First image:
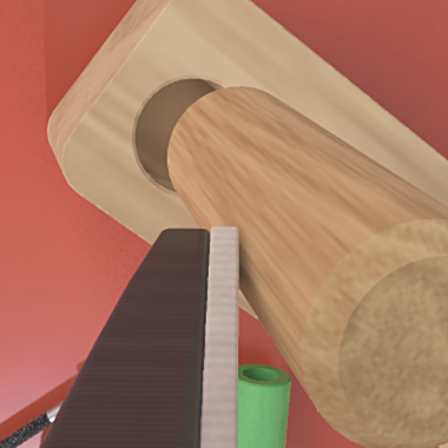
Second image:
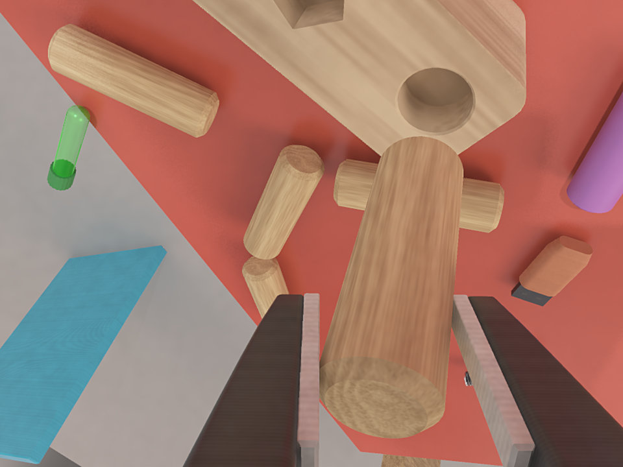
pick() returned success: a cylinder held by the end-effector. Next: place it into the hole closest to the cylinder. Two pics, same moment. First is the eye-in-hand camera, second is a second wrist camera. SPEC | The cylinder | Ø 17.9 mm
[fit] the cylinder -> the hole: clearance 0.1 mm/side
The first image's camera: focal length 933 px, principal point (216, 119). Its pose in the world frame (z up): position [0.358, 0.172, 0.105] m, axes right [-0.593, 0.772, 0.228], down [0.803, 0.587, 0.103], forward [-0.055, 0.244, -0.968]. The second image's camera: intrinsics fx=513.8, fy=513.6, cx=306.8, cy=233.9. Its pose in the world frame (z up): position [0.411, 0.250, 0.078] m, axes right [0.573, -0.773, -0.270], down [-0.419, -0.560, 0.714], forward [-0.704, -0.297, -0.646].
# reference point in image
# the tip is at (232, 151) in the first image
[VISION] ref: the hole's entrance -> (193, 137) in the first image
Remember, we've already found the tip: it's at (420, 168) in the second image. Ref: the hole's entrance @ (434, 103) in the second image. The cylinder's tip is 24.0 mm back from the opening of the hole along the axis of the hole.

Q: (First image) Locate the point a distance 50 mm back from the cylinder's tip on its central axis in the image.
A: (383, 301)
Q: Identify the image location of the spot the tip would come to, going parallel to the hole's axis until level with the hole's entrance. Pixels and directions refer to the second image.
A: (433, 106)
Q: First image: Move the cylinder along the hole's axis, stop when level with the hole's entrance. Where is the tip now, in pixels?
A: (194, 130)
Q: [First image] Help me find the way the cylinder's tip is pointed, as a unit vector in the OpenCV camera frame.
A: [-0.22, -0.20, 0.95]
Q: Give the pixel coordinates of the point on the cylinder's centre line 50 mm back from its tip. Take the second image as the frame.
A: (385, 356)
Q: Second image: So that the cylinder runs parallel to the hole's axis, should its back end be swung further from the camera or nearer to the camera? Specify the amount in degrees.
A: Further, 6°
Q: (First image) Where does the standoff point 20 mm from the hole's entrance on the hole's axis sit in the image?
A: (224, 155)
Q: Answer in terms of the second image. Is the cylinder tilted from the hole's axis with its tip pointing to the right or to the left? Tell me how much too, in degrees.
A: 0°
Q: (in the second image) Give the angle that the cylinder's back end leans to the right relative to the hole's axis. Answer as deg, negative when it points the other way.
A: 0
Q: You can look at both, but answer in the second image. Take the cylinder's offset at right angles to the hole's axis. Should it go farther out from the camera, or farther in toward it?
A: Farther in toward the camera, 1 mm.
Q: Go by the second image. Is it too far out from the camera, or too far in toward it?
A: Too far out from the camera, 1 mm.
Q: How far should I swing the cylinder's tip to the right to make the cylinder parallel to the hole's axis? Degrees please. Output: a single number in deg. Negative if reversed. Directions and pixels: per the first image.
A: 0
